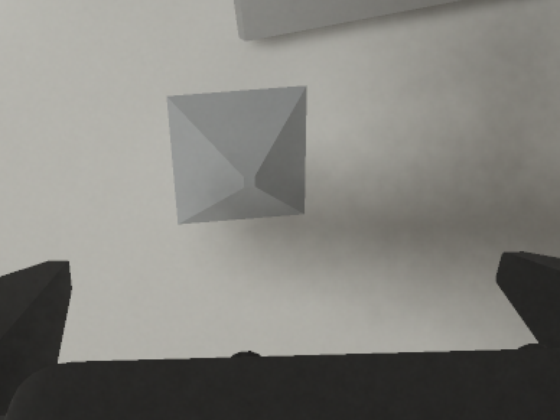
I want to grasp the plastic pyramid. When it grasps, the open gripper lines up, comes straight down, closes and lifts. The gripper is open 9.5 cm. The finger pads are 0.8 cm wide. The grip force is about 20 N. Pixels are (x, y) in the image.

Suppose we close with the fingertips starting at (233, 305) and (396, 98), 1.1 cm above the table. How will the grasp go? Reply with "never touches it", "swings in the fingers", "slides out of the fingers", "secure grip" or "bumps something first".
never touches it
